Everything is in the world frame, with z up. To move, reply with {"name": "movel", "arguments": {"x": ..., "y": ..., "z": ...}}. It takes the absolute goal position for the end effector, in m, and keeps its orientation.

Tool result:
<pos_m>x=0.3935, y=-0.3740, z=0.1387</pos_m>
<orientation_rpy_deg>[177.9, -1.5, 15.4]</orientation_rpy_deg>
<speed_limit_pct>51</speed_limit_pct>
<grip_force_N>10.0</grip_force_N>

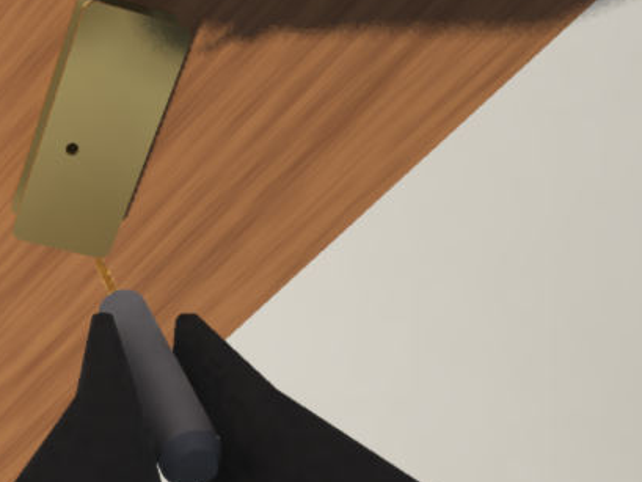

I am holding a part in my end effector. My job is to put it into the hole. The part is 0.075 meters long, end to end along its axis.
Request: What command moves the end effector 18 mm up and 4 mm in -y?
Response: {"name": "movel", "arguments": {"x": 0.3935, "y": -0.3780, "z": 0.1567}}
